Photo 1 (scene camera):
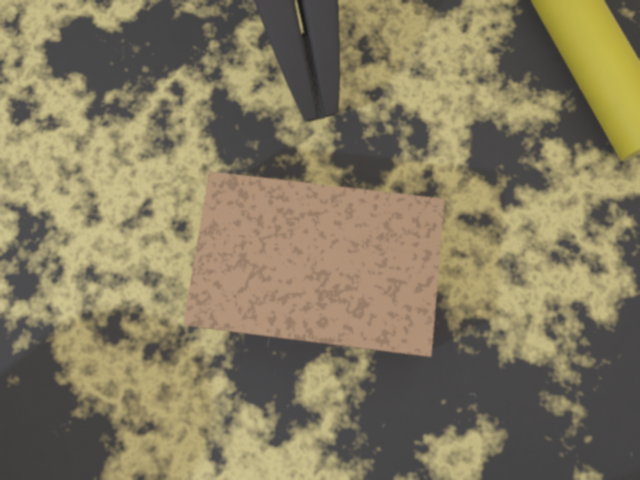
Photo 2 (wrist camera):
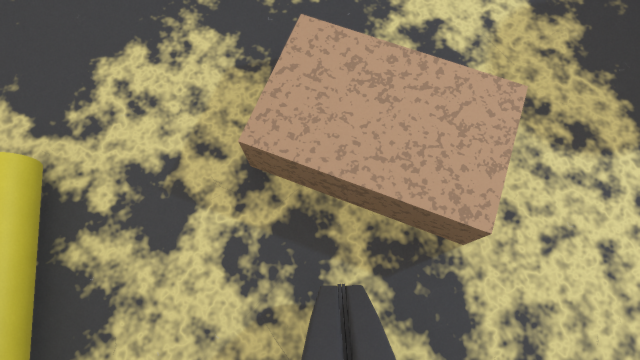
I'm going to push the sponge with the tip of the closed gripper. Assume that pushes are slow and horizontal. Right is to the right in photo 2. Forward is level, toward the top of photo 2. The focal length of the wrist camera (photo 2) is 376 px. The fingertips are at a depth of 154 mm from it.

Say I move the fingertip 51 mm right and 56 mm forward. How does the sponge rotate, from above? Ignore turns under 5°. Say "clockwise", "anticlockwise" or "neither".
anticlockwise

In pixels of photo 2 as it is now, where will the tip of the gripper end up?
[450, 165]
